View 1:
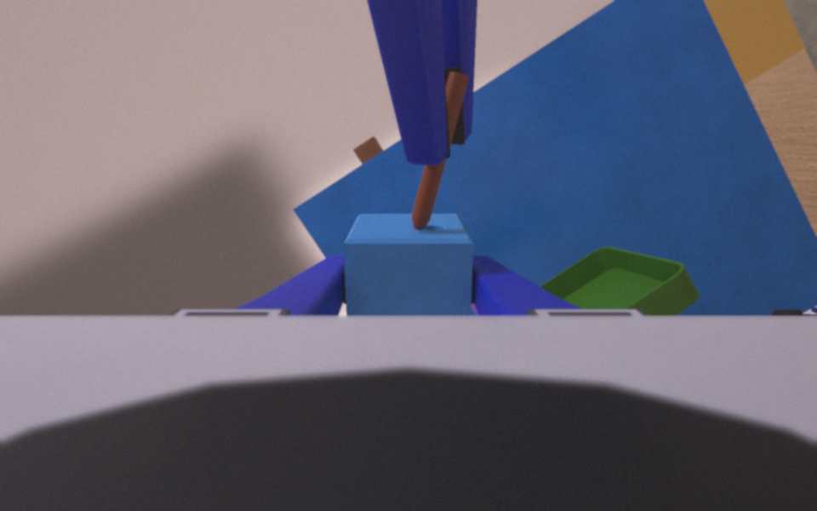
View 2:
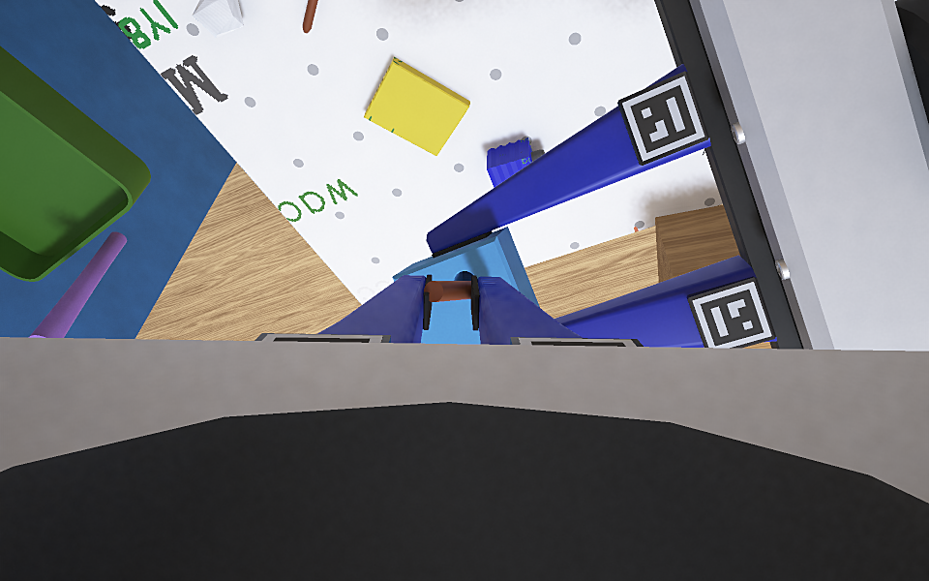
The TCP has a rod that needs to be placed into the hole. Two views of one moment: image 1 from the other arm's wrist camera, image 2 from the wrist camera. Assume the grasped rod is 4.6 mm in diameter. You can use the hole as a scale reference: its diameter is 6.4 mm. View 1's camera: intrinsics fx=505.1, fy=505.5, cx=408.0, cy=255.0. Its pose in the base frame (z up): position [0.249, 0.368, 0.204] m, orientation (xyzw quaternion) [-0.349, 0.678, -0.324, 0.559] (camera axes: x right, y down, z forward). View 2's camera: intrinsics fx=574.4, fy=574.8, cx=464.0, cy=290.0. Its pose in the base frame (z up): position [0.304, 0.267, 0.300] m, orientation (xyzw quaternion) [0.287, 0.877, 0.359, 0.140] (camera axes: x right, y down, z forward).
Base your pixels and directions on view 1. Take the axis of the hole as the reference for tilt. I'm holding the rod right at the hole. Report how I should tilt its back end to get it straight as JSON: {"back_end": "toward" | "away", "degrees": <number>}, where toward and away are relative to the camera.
{"back_end": "toward", "degrees": 3}
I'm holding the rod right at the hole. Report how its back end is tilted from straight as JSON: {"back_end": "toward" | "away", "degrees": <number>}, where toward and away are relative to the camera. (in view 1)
{"back_end": "away", "degrees": 3}
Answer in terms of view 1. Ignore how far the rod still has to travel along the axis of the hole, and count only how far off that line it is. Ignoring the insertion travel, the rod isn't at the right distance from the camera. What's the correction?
Move it farther from the camera.
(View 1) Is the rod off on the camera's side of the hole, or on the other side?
the camera's side
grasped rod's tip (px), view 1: (417, 229)
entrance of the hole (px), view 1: (432, 227)
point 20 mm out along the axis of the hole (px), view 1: (433, 146)
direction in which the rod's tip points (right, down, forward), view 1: [-0.25, 0.94, 0.21]
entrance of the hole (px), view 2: (464, 282)
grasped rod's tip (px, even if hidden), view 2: (487, 289)
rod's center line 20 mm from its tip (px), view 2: (461, 290)
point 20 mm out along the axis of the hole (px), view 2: (446, 301)
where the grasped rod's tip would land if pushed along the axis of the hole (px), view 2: (488, 288)
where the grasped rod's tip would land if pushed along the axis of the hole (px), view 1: (417, 232)
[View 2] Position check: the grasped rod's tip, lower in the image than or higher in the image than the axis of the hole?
lower
